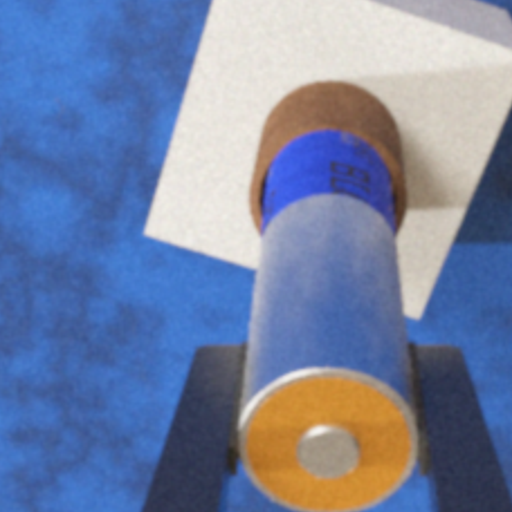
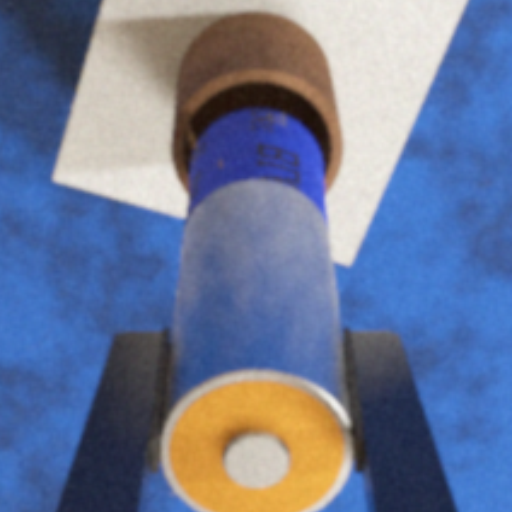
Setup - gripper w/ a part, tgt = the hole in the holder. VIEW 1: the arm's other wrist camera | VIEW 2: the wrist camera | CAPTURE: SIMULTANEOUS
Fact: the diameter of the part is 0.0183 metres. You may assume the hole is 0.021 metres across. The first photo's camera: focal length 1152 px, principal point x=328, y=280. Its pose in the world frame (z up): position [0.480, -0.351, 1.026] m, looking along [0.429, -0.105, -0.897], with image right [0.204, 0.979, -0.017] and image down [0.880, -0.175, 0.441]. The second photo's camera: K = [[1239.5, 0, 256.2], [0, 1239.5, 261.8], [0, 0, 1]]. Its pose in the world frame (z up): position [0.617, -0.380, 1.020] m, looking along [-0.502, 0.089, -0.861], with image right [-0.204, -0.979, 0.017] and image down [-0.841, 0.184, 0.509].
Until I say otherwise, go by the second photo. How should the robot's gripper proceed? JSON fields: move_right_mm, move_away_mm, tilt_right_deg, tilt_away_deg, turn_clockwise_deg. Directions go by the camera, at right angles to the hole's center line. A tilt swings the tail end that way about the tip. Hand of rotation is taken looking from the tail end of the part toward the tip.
{"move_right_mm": 0.2, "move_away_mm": -2.6, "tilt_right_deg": 1, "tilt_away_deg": 2, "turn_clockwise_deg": 0}
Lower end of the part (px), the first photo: x=328, y=186
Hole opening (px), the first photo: x=327, y=201
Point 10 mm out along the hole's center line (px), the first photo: x=326, y=227
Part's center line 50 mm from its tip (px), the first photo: x=328, y=366
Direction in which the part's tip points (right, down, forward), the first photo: [0.00, -0.48, 0.88]
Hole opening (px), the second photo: x=257, y=151
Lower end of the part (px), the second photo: x=256, y=169
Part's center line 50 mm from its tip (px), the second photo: x=256, y=366
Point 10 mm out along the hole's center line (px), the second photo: x=258, y=183
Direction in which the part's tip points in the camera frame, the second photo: [0.00, -0.48, 0.88]
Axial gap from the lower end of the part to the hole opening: 0.5 mm
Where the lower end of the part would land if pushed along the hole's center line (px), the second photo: x=256, y=168
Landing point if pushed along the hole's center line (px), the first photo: x=328, y=185
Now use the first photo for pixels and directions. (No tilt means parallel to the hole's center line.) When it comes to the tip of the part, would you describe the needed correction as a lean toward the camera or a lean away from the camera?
Away
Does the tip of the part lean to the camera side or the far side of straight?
It leans to the camera side, by 2°.
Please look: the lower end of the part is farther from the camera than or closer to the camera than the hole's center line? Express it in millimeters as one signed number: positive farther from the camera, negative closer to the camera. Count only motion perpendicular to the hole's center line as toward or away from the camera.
-2.6
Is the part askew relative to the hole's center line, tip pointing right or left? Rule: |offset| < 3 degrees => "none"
none
